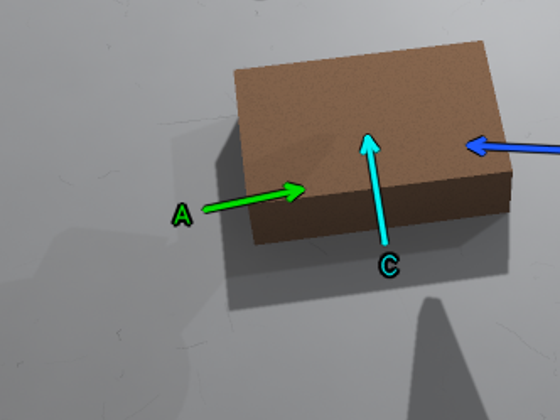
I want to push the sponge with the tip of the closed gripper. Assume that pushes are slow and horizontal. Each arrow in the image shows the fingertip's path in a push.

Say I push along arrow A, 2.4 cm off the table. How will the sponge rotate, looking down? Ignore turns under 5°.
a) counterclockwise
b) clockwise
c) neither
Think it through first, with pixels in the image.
The push goes from (205, 209) to (301, 189).
In the image, it goes mostly right.
The center of mass is at (370, 140). Projected to the push's height, it's at (370, 128).
The push's line passes below the center of mass.
Pushing right, below the center of mass, turns it counterclockwise.
Answer: a
